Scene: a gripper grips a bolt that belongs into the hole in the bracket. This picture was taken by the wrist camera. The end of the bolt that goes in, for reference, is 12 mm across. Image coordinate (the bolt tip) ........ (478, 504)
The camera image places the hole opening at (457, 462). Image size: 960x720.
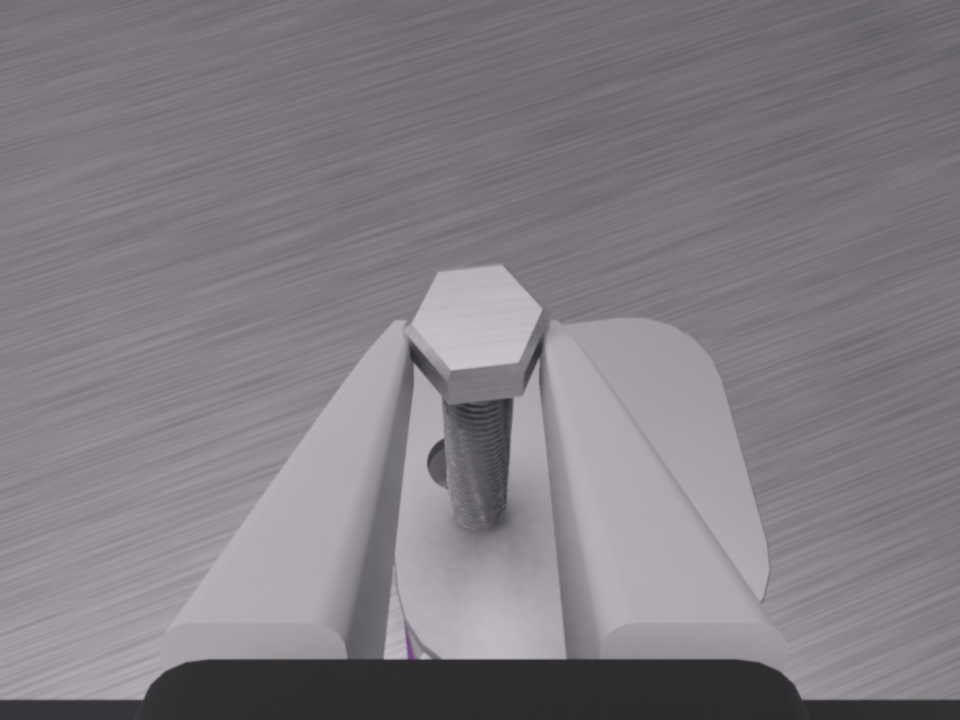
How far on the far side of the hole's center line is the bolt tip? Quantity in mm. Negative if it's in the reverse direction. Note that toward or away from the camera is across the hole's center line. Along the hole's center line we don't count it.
-10.3
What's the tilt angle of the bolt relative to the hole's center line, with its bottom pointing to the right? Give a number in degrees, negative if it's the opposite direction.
-1
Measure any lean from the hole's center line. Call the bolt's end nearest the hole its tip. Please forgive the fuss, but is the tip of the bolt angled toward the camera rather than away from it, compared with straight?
No
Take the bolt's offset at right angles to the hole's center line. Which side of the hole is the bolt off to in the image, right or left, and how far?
Right, 3.7 mm
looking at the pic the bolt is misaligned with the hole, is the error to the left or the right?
to the right
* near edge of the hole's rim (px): (459, 490)
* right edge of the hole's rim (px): (487, 460)
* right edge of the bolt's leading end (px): (506, 502)
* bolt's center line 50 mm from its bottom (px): (477, 397)
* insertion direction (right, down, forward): [0.02, 0.50, 0.87]
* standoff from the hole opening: 1.2 mm
